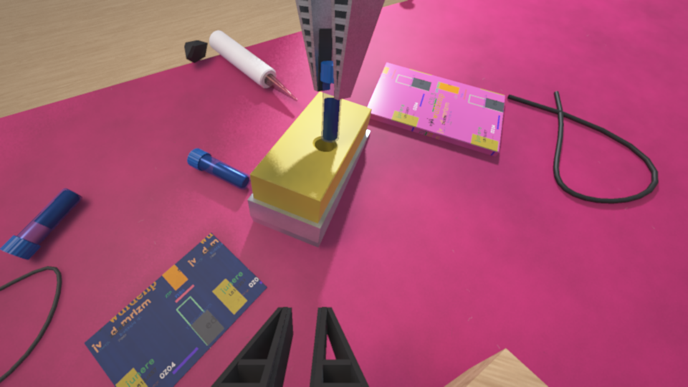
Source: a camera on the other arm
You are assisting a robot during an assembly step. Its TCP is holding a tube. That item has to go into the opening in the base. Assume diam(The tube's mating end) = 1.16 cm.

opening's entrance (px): (324, 143)
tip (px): (329, 139)
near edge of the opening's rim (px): (323, 150)
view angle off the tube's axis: 66.3°
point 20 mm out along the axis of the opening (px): (327, 118)
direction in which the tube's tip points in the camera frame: [-0.07, 0.83, 0.55]
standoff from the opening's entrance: 2.6 mm
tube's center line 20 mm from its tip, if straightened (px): (333, 113)
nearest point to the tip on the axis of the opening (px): (325, 140)
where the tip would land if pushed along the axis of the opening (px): (329, 142)
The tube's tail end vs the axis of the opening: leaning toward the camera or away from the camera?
away
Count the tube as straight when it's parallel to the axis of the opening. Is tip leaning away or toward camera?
toward
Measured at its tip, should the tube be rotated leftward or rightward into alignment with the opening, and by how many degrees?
Leftward, 3.8°
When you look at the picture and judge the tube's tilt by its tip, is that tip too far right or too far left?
The tip is too far right.
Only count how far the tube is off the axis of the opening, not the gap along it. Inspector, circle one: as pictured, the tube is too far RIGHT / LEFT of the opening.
Right
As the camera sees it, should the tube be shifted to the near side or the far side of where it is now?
the near side
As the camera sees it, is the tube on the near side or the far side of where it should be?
the far side
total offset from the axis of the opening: 3.5 mm
